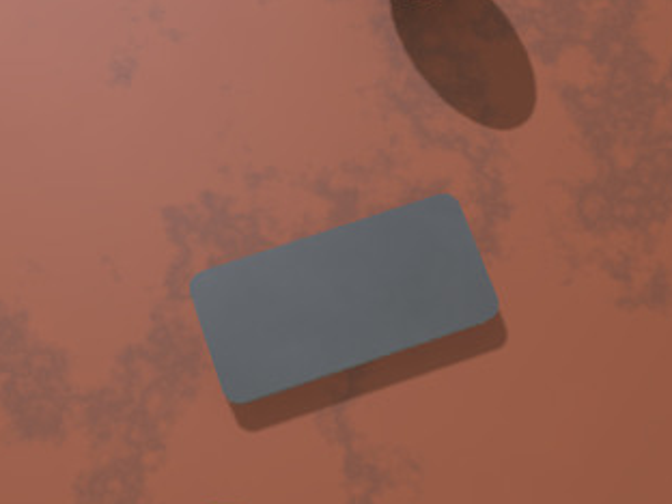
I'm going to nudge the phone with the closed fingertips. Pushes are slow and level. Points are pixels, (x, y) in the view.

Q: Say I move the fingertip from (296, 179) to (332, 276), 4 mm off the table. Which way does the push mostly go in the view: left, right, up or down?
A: down

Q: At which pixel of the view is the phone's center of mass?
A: (342, 297)

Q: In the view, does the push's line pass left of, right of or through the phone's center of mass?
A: Through it

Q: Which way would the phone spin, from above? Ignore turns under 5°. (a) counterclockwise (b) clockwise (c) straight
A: c
